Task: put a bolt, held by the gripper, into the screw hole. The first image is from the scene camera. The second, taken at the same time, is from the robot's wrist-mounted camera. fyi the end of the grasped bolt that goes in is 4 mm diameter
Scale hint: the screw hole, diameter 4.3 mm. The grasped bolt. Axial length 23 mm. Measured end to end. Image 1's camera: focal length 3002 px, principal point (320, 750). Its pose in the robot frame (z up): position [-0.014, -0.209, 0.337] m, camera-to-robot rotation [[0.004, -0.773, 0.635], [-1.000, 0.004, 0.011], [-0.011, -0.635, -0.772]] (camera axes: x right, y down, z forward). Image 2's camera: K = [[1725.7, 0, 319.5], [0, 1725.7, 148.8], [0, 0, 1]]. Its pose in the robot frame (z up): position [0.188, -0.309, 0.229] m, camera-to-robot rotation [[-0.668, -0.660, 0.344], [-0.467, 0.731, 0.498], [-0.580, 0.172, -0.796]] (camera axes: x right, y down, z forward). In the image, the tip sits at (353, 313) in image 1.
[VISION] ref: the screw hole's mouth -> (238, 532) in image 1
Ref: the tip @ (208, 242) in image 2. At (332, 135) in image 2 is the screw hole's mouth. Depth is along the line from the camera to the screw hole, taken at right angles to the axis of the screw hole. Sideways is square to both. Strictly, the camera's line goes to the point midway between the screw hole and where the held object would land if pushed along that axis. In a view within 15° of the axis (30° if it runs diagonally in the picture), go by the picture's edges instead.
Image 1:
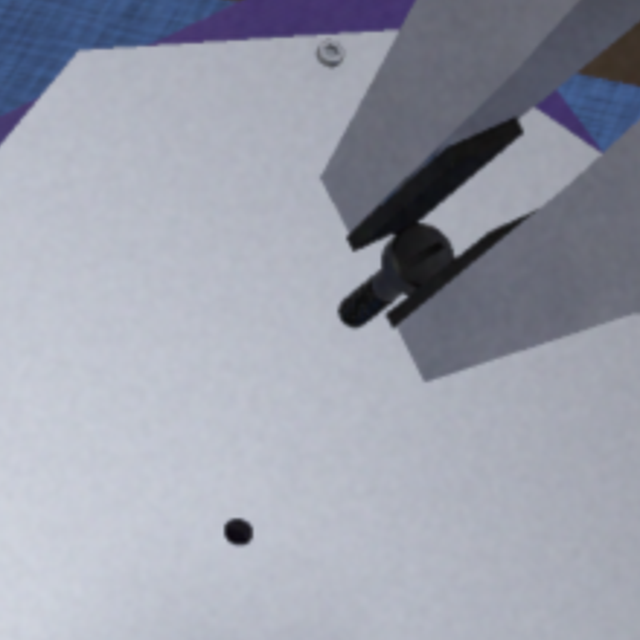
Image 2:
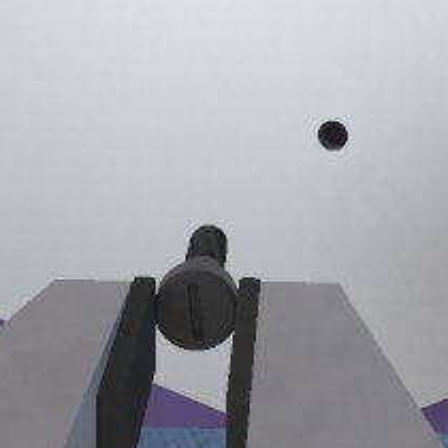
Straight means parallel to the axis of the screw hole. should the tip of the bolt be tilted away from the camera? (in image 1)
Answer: no

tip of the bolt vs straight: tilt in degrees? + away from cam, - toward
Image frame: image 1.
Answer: +7.4°

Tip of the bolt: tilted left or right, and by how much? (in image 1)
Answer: Left by 9.3°

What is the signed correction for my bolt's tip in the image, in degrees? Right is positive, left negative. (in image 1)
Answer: 9.3°

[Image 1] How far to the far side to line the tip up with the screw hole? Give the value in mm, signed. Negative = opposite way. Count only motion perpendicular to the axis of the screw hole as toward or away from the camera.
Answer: -1

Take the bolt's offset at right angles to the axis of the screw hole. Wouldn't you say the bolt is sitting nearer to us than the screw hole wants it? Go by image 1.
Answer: No
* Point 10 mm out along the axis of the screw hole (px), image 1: (255, 502)
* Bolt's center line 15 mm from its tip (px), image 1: (398, 276)
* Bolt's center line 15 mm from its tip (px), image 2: (200, 285)
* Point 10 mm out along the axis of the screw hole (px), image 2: (318, 149)
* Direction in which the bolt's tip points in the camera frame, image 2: [-0.01, -0.21, 0.98]
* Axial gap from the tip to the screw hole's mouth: 63 mm
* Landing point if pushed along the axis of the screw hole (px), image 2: (324, 134)
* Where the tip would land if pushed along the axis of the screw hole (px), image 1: (235, 524)
